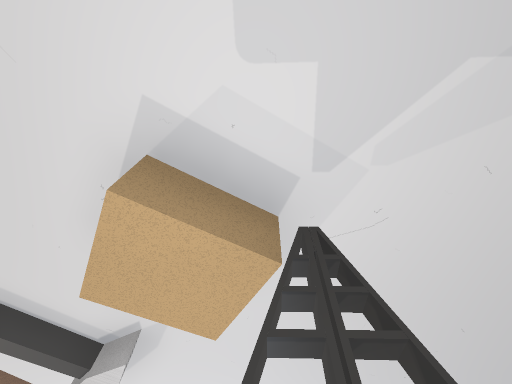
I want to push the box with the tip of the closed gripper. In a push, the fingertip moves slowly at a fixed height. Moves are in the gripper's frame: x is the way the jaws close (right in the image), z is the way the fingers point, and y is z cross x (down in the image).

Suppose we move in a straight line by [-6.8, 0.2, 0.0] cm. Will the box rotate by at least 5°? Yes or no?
Yes

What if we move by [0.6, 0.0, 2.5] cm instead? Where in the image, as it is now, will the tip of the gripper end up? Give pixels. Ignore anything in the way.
[310, 207]

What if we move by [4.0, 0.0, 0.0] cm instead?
[389, 235]

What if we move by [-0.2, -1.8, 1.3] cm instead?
[302, 192]

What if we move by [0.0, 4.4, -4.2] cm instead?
[314, 372]
